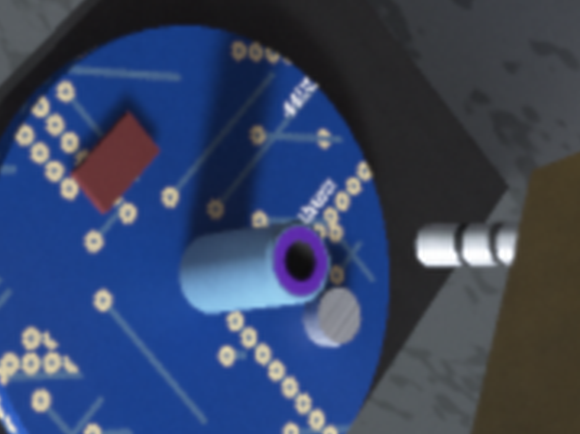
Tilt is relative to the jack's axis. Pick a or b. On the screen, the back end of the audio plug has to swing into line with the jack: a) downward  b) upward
b

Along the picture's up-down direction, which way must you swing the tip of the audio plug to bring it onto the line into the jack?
Downward

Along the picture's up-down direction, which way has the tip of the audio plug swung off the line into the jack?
Upward

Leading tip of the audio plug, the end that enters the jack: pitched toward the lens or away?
Toward the lens

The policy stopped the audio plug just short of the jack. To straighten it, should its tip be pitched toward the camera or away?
Its tip should be pitched away from the camera.

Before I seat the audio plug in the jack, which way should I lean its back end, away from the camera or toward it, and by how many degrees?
Toward the camera, by 14 degrees.
